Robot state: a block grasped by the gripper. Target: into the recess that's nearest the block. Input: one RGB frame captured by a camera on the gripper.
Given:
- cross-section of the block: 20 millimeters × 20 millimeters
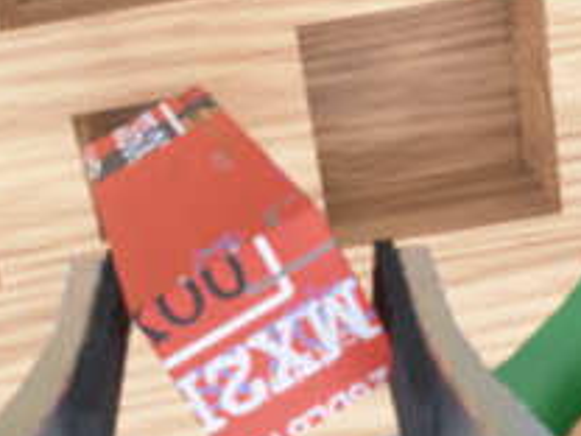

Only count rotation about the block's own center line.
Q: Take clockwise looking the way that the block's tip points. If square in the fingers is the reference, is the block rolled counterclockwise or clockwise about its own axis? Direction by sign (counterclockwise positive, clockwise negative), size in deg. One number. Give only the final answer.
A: +27

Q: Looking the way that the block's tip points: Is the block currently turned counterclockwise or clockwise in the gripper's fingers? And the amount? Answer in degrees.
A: Counterclockwise, 27 degrees

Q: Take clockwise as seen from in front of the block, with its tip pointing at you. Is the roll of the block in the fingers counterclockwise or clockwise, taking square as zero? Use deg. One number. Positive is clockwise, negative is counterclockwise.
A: +27
